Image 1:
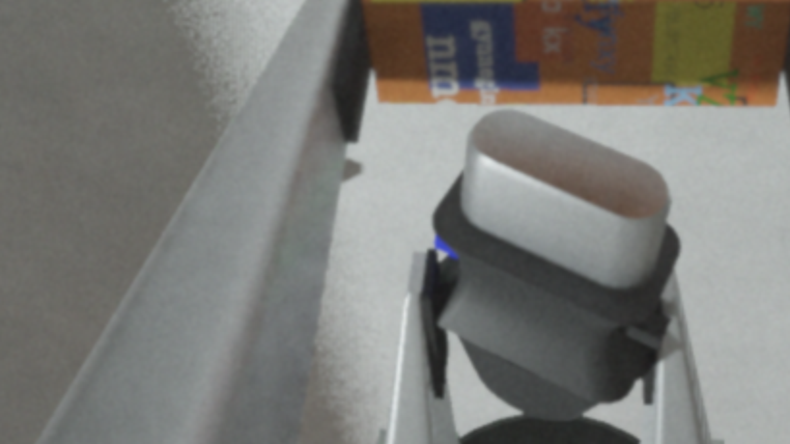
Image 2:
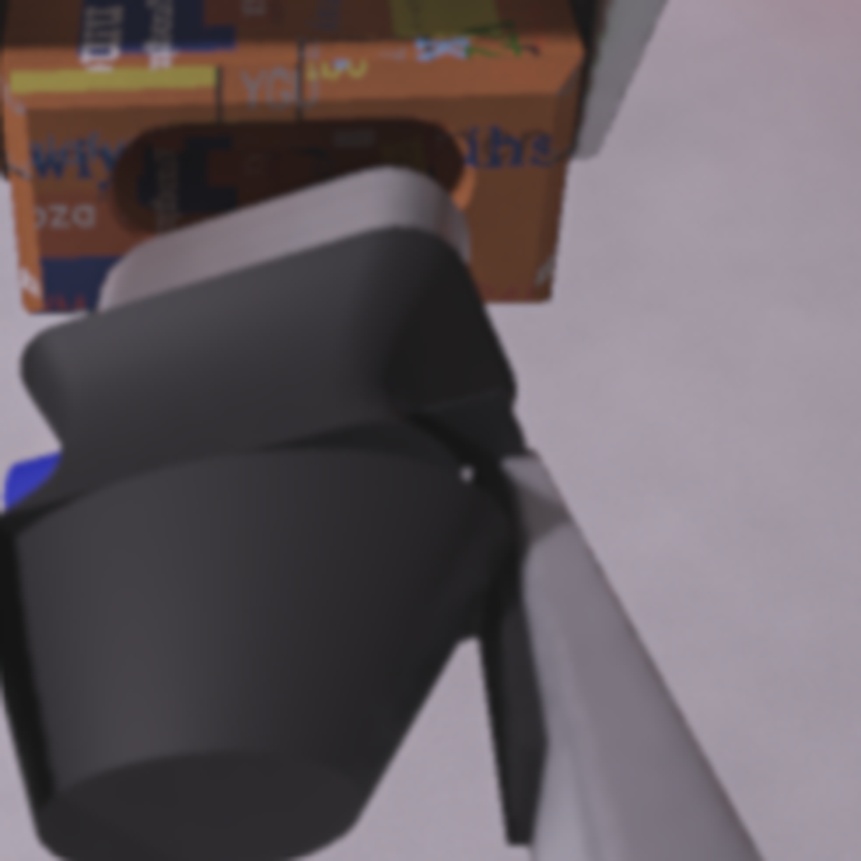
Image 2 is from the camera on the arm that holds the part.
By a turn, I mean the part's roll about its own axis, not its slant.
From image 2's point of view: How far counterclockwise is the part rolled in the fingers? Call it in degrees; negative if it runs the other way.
23
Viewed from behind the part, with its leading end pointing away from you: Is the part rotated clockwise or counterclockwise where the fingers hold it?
Counterclockwise
